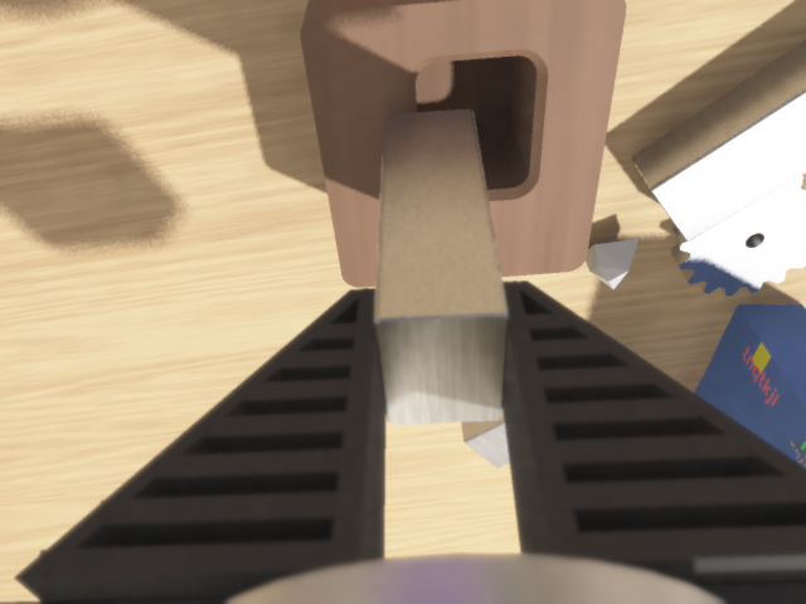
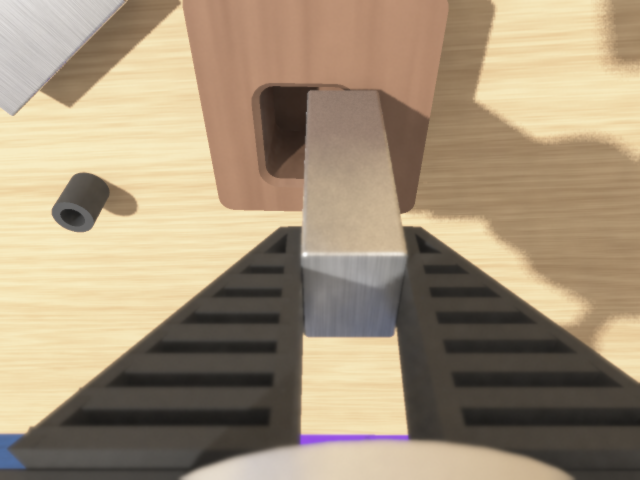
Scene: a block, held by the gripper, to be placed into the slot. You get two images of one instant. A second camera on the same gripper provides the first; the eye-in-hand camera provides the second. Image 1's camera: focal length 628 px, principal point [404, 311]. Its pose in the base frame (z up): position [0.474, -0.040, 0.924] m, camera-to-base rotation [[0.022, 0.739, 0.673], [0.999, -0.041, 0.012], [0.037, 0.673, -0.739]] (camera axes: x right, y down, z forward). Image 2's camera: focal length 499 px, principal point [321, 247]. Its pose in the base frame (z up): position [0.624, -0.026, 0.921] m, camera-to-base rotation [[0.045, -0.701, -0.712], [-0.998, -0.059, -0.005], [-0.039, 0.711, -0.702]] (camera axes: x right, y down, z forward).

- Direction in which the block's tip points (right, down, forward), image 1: [0.00, -0.69, 0.72]
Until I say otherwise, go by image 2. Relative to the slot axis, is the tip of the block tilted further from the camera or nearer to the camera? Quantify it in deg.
1.6° further
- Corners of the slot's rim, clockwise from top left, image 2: [257, 89], [351, 91], [347, 183], [266, 181]
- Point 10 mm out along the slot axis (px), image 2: [303, 159]
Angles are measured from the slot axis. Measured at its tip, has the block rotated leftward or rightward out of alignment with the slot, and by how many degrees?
Leftward, 2.1°
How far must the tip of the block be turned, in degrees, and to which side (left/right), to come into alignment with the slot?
2.1 degrees, right
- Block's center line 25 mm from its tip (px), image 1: [434, 228]
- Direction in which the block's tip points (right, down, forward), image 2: [0.00, -0.69, 0.72]
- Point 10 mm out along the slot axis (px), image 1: [482, 155]
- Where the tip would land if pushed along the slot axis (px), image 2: [342, 126]
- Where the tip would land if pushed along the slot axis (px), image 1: [429, 157]
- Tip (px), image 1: [430, 163]
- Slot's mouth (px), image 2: [305, 140]
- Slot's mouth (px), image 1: [476, 134]
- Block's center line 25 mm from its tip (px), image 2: [344, 183]
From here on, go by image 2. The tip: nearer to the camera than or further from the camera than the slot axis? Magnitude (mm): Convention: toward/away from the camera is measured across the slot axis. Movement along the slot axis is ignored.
5.5 mm nearer
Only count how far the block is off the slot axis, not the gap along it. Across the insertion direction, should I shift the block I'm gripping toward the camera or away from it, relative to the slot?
I should shift it away from the camera.
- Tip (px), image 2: [341, 131]
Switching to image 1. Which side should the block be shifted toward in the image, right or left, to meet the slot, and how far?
Right, 11.4 mm
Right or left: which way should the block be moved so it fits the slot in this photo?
right
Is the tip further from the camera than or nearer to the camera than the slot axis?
Further
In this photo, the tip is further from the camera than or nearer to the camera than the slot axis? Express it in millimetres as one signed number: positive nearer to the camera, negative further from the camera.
-3.1
